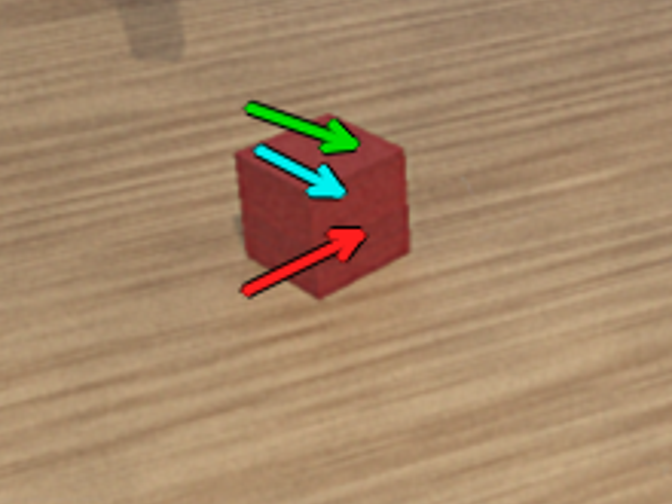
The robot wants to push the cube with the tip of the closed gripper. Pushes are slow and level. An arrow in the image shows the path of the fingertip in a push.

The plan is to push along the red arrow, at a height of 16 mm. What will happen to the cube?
It slides, and turns counterclockwise by about 45° (seen from above).
